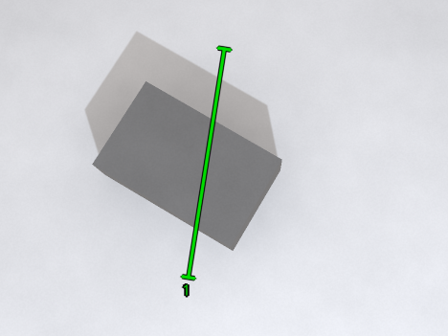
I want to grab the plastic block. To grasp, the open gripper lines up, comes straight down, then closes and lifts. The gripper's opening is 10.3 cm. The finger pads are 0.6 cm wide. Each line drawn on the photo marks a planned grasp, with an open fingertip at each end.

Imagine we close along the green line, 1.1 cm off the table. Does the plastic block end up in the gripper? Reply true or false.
true
